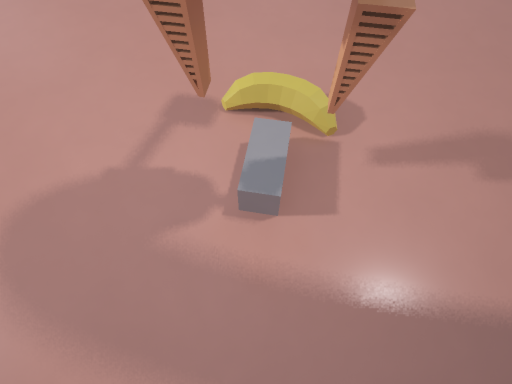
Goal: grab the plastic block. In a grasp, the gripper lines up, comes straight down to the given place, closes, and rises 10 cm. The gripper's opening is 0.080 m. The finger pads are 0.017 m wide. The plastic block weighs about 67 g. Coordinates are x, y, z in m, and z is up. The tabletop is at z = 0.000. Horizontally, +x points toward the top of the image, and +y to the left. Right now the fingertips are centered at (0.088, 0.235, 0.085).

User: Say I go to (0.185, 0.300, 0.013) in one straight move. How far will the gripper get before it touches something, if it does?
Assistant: About 0.111 m
